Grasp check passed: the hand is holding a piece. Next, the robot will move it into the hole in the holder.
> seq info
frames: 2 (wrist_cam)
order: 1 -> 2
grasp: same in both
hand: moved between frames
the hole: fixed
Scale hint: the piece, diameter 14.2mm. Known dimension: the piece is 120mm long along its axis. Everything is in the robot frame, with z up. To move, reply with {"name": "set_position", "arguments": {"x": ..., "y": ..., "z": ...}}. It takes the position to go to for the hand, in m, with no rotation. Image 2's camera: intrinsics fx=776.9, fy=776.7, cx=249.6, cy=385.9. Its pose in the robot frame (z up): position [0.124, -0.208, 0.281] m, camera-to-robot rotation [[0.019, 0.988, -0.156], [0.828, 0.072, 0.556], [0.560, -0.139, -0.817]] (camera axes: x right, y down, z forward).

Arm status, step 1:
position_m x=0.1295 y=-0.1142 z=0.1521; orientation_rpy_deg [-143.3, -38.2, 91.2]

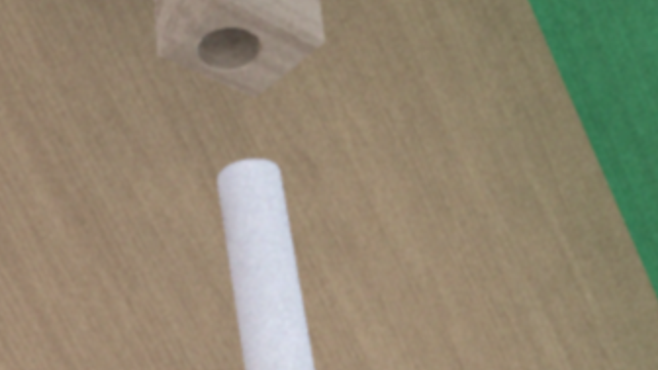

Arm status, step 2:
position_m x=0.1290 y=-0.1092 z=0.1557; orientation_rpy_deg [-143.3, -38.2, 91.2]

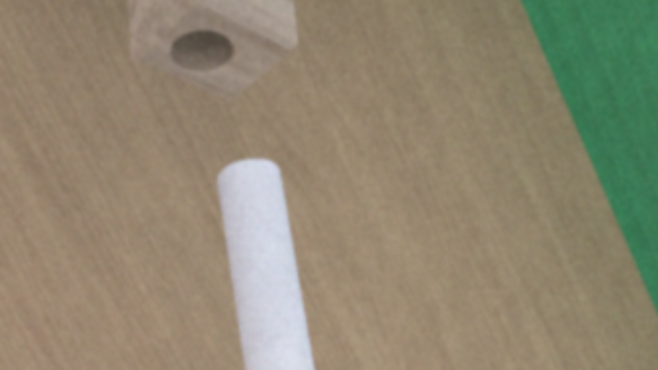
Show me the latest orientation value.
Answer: [-143.3, -38.2, 91.2]
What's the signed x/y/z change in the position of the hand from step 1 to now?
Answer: x=-0.0005 y=0.0050 z=0.0036
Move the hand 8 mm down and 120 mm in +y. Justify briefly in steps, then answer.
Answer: Now at x=0.1290 y=-0.1092 z=0.1557
Move by x=0.0000 y=0.1200 z=-0.0080
x: 0.1290 + 0.0000 = 0.1290
y: -0.1092 + 0.1200 = 0.0108
z: 0.1557 - 0.0080 = 0.1477
Answer: {"name": "set_position", "arguments": {"x": 0.1290, "y": 0.0108, "z": 0.1477}}
